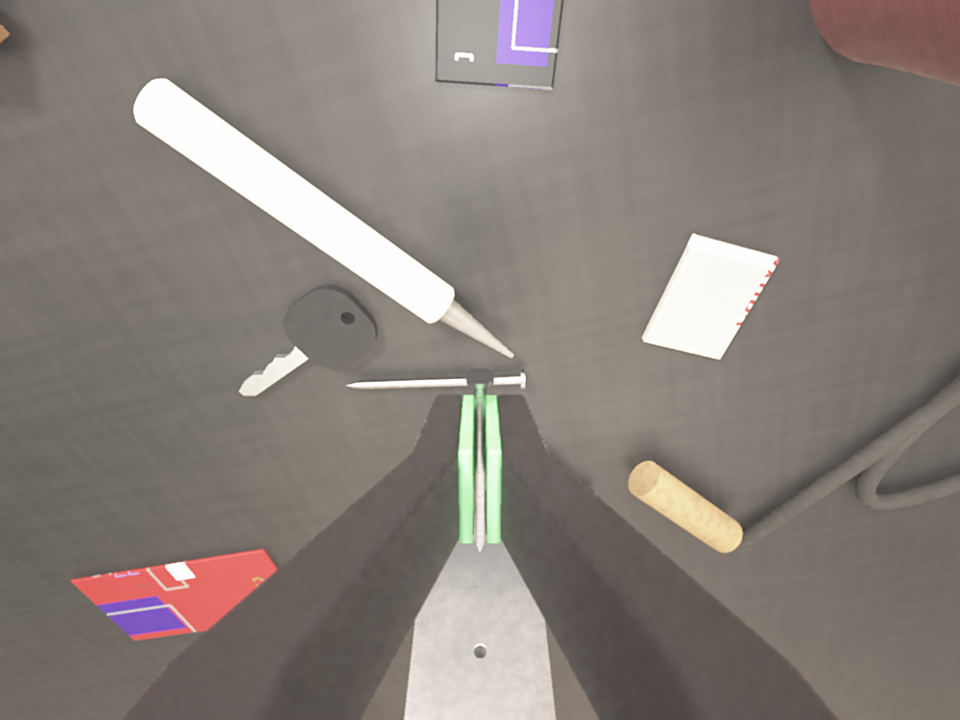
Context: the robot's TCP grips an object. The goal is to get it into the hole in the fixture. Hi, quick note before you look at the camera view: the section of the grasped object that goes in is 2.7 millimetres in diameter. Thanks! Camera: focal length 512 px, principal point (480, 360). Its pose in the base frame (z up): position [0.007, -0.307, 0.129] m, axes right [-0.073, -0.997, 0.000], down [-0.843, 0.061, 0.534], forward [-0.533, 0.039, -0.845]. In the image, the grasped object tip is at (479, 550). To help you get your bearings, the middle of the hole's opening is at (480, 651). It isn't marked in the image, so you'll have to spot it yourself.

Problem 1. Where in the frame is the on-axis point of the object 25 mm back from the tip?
(479, 479)
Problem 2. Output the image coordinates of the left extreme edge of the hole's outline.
(473, 651)
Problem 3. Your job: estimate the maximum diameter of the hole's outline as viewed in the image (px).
13
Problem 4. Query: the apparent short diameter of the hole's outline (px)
13
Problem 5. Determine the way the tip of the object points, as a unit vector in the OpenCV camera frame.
[0.00, 0.85, 0.53]
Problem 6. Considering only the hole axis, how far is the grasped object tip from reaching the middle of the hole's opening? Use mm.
44.6 mm
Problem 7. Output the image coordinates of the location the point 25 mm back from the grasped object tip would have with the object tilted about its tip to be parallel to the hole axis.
(479, 479)
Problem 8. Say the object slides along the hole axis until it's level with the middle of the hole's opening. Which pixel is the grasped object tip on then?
(479, 646)
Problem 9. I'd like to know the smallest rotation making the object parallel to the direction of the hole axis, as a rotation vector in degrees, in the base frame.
[0, 0, 0]
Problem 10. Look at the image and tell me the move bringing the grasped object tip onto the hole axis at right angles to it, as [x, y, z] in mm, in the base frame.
[0.0, -0.1, 1.3]
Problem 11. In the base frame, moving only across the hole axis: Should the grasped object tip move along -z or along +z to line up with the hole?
+z
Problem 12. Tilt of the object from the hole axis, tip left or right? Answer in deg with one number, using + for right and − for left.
0
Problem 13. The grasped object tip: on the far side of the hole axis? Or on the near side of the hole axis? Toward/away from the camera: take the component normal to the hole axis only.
Far side
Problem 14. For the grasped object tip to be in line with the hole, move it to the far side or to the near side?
Near side
